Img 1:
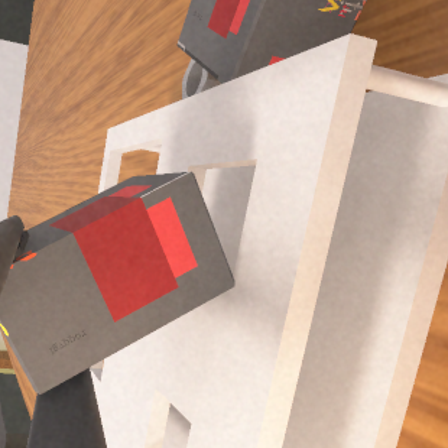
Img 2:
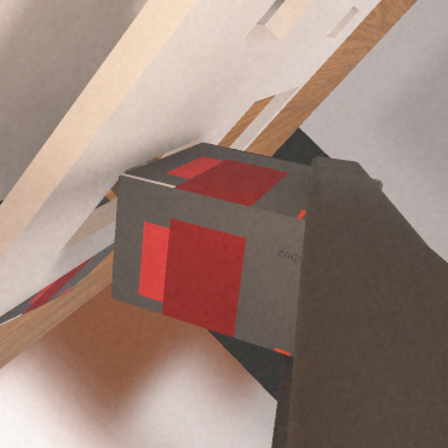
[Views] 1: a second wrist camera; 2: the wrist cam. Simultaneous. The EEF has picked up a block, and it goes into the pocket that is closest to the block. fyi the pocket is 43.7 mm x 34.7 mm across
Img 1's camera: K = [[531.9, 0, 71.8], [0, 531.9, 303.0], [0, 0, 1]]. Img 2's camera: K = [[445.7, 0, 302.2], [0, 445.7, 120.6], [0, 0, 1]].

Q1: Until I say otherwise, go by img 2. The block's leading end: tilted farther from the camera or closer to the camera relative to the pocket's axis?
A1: farther
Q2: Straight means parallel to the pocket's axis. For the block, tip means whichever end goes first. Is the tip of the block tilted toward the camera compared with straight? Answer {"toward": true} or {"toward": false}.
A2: {"toward": false}
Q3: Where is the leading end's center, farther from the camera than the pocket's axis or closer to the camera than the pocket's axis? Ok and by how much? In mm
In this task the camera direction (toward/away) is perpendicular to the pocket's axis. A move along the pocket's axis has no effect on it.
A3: closer, 4.3 mm
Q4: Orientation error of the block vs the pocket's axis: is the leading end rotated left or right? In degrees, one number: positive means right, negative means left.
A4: -26
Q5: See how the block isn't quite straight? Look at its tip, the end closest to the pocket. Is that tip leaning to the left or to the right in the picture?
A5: Left
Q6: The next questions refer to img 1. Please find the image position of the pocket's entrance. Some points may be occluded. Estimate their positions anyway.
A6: (207,219)
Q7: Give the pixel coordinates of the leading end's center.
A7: (181,224)
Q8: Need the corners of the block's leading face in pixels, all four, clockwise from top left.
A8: (137,177), (193,173), (235,281), (172,262)
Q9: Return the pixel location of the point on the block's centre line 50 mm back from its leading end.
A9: (36,301)
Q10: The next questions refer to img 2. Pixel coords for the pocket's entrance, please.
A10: (139,189)
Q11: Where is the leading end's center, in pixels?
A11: (160,209)
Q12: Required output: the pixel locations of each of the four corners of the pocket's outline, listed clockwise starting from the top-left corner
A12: (126,169), (203,136), (147,202), (56,255)
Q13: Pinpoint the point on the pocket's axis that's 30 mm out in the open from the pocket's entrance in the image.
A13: (207,258)
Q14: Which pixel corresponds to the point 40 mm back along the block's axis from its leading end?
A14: (286,242)
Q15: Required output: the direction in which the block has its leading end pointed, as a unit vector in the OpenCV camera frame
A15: [-0.95, -0.18, 0.24]
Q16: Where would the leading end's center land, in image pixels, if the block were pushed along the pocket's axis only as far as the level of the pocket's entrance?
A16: (137,186)
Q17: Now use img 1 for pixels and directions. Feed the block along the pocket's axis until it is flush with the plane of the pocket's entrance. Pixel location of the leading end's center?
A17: (210,229)
